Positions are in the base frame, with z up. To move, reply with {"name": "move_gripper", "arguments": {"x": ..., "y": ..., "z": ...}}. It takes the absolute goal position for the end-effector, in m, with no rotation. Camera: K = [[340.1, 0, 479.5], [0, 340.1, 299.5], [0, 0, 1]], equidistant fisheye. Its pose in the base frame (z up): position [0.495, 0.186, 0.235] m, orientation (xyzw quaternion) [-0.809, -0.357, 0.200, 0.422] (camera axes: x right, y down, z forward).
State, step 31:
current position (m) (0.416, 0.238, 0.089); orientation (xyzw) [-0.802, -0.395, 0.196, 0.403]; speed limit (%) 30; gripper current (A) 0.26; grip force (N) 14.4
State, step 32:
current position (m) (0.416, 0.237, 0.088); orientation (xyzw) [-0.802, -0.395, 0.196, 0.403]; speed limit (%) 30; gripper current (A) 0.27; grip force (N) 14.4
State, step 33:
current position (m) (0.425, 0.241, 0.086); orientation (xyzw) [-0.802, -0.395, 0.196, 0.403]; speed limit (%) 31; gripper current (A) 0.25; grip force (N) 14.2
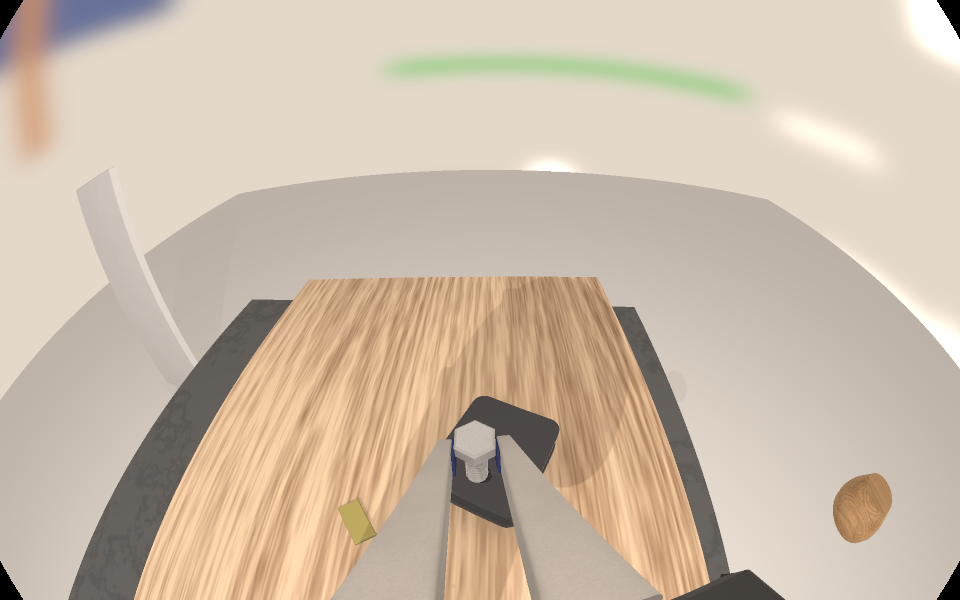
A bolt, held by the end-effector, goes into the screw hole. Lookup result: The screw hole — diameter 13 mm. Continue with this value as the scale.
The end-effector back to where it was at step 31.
{"name": "move_gripper", "arguments": {"x": 0.416, "y": 0.238, "z": 0.089}}
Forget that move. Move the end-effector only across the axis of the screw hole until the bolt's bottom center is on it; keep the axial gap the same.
{"name": "move_gripper", "arguments": {"x": 0.415, "y": 0.253, "z": 0.086}}
